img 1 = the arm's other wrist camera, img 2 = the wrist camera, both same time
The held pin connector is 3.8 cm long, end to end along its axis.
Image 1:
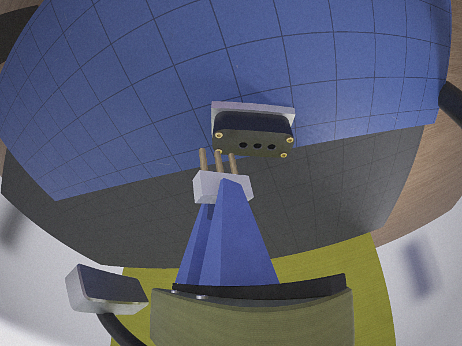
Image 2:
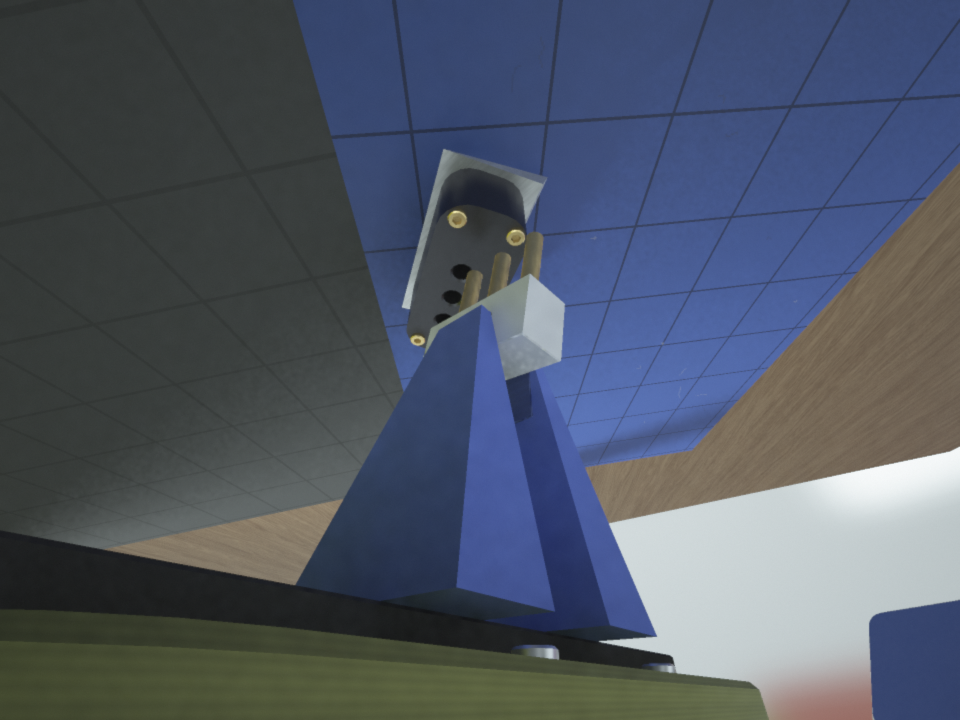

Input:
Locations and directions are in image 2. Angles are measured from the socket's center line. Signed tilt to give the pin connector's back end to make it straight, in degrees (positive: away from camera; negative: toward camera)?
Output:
-9°
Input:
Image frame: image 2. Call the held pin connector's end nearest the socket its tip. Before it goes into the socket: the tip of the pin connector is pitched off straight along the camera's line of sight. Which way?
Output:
Toward the lens
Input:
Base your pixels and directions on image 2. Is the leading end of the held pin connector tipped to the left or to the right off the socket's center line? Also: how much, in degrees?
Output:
8° right
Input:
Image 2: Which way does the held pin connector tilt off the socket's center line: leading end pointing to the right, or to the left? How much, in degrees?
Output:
8° right
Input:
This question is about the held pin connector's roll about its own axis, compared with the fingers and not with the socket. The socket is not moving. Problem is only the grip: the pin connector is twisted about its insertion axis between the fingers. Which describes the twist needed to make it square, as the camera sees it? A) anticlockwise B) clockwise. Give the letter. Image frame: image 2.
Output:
B
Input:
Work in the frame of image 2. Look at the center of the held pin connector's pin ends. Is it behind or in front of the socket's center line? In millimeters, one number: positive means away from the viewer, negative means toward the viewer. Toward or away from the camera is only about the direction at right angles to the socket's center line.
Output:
-29.1
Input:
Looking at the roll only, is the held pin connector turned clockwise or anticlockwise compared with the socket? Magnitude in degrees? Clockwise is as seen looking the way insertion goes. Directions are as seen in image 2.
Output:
26° clockwise
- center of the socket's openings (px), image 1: [257, 146]
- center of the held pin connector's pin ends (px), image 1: [217, 152]
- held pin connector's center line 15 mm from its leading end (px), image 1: [220, 169]
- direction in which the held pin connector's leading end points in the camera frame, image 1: [-0.18, -0.86, 0.48]
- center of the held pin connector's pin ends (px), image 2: [502, 258]
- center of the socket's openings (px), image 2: [452, 298]
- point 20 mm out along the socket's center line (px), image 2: [449, 338]
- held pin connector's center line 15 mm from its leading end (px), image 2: [495, 298]
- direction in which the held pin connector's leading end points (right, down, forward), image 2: [0.14, -0.85, 0.51]
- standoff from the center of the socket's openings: 14.8 mm
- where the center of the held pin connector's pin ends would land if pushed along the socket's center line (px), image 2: [501, 229]
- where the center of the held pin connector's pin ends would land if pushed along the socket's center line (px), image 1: [218, 138]
